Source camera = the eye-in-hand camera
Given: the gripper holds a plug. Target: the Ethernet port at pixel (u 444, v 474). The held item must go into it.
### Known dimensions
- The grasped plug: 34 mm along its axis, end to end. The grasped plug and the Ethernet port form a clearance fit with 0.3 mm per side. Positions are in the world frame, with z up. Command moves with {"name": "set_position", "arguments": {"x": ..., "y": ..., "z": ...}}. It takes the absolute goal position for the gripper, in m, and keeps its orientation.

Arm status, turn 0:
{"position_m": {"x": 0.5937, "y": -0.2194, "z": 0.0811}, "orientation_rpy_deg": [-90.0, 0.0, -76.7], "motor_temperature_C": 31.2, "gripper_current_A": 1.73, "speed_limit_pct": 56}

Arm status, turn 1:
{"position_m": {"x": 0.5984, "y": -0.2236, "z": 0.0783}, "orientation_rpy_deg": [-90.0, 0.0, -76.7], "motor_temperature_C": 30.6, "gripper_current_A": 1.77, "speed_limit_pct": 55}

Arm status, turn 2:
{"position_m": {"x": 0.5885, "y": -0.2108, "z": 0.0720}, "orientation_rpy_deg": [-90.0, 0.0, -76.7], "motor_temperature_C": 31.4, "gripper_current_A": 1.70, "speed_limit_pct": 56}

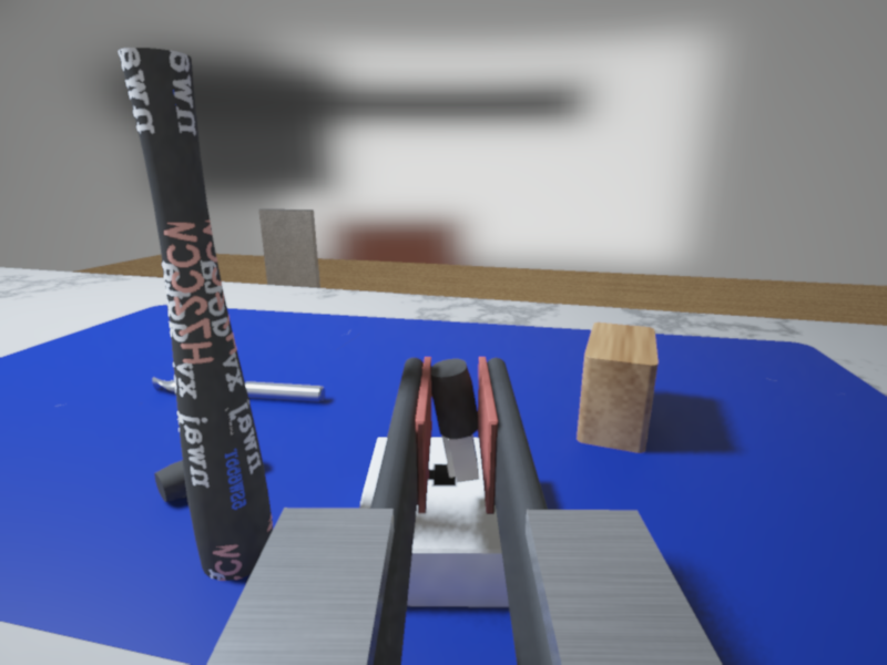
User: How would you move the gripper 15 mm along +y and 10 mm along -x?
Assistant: {"name": "set_position", "arguments": {"x": 0.5785, "y": -0.1958, "z": 0.0720}}

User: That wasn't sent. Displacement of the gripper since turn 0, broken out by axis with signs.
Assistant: {"x": -0.0052, "y": 0.0086, "z": -0.0091}
